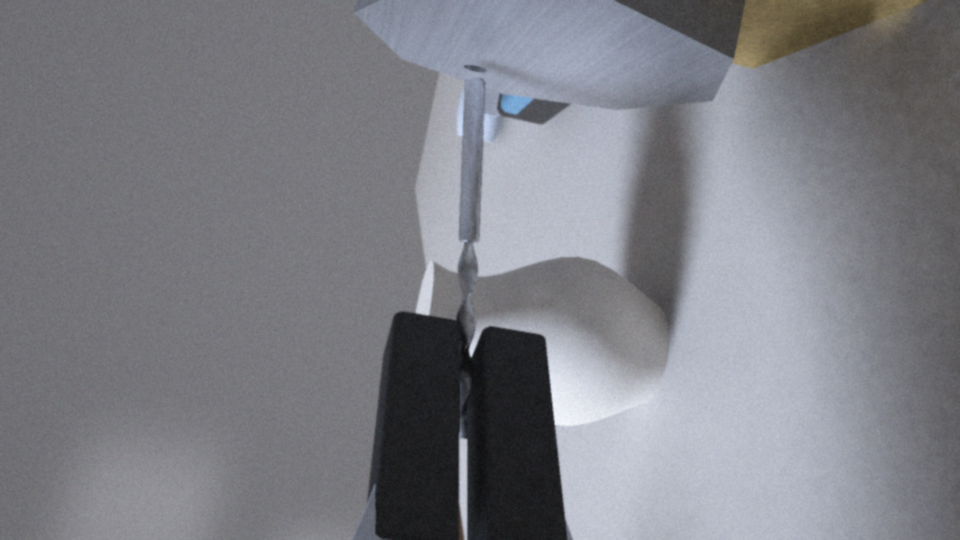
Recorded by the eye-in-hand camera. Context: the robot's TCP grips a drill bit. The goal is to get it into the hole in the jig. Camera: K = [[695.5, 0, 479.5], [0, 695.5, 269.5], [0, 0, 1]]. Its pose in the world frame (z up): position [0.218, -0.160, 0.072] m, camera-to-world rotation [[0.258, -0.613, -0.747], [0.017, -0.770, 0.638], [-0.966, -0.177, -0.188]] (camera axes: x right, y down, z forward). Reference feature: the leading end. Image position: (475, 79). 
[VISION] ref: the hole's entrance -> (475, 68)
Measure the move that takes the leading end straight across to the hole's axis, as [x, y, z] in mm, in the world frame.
[-3.7, 3.3, -0.4]
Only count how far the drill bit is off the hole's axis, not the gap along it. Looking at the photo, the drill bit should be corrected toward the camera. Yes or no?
No
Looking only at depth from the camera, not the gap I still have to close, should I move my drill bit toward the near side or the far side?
Toward the far side.
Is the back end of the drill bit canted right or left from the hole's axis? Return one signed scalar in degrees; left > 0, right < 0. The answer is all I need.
-8
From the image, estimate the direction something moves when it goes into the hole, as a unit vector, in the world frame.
[0.67, 0.74, 0.00]
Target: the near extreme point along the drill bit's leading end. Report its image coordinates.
(475, 77)
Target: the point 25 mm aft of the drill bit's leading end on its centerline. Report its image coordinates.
(469, 238)
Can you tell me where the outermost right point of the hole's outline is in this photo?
(487, 71)
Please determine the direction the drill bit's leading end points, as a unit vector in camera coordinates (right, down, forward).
[0.04, -1.00, -0.04]
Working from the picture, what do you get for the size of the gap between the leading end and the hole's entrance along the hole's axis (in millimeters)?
2.9 mm
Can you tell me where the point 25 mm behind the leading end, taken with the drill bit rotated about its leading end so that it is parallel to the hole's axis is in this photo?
(445, 235)
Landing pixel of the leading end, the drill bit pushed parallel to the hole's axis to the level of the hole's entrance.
(478, 61)
